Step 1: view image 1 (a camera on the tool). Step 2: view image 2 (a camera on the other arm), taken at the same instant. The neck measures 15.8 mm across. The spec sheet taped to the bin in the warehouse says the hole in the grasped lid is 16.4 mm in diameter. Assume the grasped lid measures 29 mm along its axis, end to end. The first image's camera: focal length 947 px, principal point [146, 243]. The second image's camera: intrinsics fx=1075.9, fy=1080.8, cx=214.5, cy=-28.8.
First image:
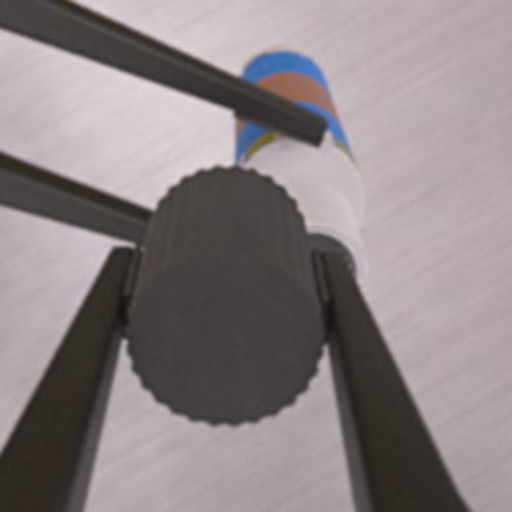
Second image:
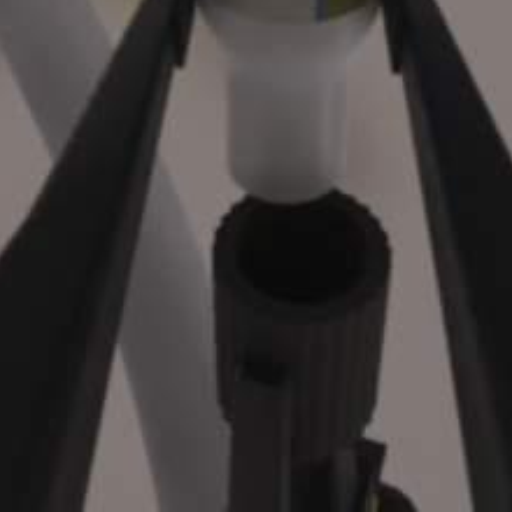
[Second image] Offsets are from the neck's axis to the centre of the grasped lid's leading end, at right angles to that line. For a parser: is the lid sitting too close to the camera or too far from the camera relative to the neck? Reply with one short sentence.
It is too close to the camera.

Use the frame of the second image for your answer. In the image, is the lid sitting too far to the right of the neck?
Yes

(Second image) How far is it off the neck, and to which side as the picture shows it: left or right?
2 mm to the right
